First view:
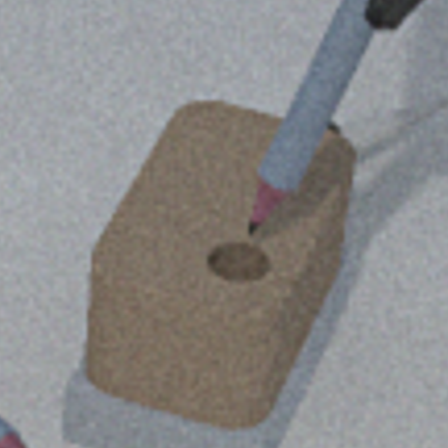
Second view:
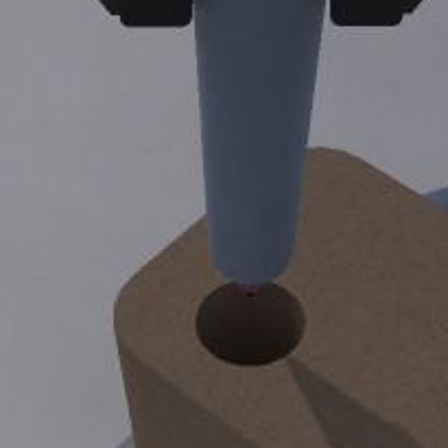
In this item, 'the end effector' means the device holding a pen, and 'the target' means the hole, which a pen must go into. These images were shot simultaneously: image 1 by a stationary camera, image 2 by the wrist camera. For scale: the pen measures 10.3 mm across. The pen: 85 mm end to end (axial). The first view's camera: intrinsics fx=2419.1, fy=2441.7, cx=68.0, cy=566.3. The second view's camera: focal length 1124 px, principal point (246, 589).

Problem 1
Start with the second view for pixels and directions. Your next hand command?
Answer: Tilt the pen's top 21 deg away from the camera, pivoting on its lower end. Move the pen 2.0 mm away from the camera. Then slide it straight in.
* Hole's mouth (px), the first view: (239, 262)
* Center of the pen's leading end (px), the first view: (249, 234)
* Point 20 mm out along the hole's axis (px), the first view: (246, 197)
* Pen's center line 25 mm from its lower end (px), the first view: (292, 149)
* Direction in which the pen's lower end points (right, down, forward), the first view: [-0.36, 0.73, 0.58]
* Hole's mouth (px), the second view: (250, 321)
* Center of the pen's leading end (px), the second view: (249, 293)
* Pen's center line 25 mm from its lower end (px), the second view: (252, 212)
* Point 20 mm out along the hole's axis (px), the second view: (249, 217)
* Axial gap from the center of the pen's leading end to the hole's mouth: 8.3 mm
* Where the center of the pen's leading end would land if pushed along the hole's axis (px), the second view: (250, 333)
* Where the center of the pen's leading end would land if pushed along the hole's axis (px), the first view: (246, 260)
